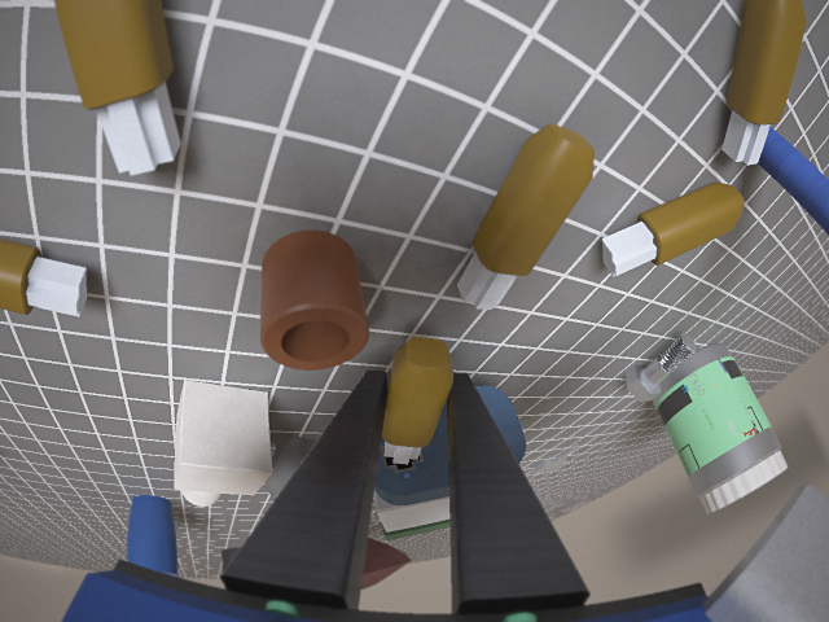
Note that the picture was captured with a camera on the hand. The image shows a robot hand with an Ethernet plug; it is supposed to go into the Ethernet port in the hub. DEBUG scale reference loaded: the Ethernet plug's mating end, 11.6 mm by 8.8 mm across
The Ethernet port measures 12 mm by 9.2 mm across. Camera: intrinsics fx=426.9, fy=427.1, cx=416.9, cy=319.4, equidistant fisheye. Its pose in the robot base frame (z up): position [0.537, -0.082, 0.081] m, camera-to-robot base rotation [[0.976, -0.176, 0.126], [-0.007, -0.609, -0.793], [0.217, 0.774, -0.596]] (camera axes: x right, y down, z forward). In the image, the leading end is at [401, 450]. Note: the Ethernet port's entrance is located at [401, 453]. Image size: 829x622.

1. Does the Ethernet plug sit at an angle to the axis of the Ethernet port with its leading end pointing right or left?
Left

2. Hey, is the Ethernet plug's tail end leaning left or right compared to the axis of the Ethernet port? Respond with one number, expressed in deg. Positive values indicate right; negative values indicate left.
+10.2
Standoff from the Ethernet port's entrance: 4.3 mm

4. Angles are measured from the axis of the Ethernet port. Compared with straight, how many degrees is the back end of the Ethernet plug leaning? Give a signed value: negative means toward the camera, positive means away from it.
+6.6°

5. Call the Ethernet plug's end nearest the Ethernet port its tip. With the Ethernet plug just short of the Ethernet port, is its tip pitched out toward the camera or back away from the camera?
Out toward the camera
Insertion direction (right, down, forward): [0.01, 0.61, 0.79]

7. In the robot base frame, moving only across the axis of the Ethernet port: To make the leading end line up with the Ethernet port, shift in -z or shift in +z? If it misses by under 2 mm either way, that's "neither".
neither
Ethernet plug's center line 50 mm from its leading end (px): [425, 358]

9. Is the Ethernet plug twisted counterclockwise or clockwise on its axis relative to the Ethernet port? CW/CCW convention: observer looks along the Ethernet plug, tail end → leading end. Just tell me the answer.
Clockwise

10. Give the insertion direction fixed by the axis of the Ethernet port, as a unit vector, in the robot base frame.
[0.00, -1.00, 0.00]

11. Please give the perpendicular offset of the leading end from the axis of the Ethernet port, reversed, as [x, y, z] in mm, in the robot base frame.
[0.1, 0.0, 0.0]
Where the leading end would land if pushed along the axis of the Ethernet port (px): [401, 454]

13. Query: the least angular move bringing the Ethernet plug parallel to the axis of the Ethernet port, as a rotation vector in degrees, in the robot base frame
[6, 0, 11]
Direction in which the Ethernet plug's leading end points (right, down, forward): [-0.15, 0.70, 0.69]
